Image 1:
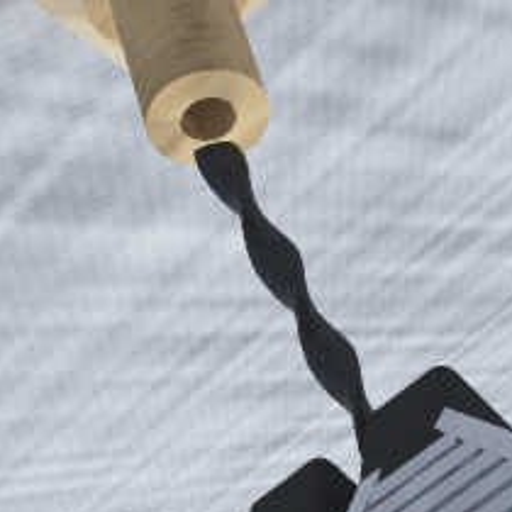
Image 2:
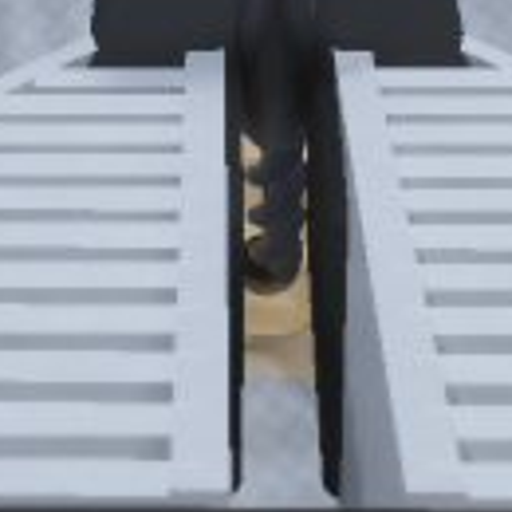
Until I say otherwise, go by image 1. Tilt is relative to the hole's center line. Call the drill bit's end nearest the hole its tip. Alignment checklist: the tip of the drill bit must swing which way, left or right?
right
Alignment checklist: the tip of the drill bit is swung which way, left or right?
left
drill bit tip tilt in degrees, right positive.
-11
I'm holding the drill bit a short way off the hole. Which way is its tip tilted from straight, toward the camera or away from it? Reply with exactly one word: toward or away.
toward
